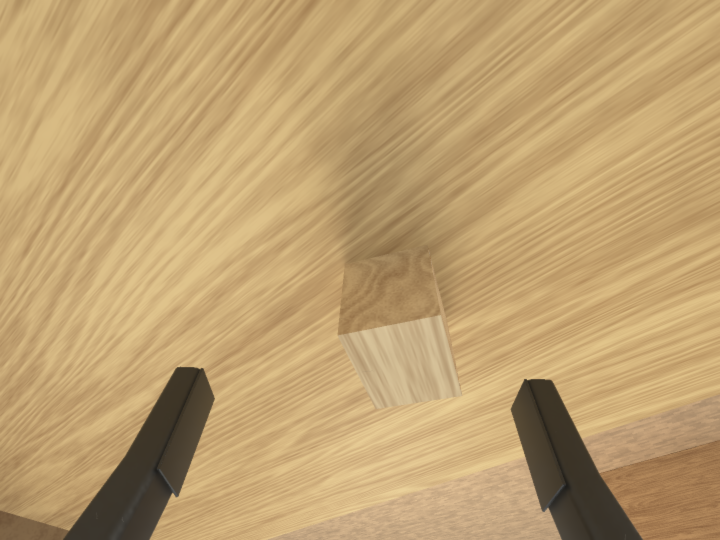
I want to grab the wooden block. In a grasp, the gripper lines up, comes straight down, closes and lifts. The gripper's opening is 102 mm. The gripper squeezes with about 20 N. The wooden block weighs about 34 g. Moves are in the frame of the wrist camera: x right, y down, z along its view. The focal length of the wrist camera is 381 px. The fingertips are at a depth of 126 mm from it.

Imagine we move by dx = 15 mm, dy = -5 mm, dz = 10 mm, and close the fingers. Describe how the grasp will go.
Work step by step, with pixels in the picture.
Open fingertips: [263, 360] and [548, 370]
Their height above the table: 35 mm
Way in: clear.
The fingers overlap it by 3 mm from their tips.
Width at the pads: 40 mm
Once gripped, the pads press on it about 5° from head-on.
Weight: about 34 g
Center of mass: [401, 327], 3 mm horizontally from the middle of where it's gripped
The pads can hold that.
Answer: It's held firmly, and lifts cleanly.

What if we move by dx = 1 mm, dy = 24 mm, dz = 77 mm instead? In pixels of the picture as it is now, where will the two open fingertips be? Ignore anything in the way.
[268, 384] and [458, 391]

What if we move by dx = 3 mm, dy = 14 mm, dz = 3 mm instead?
[220, 423] and [521, 434]

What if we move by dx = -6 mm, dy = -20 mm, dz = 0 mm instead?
[190, 323] and [497, 333]

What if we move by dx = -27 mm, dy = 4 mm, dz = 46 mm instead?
[189, 361] and [414, 369]
